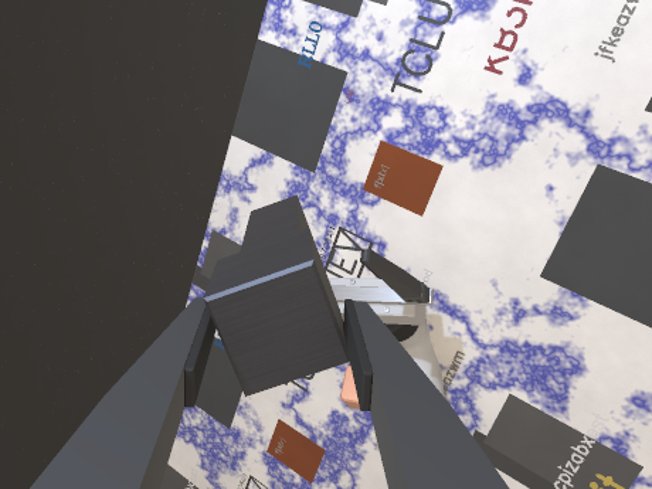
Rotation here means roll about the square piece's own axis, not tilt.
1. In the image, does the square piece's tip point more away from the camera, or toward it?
away
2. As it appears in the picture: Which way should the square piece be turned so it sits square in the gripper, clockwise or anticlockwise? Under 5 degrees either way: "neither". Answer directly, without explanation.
clockwise
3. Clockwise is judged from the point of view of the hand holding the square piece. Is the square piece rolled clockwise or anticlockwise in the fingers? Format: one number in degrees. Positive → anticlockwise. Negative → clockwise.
22
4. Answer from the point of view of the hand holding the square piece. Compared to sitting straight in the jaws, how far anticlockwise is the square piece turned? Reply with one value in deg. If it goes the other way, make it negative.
22
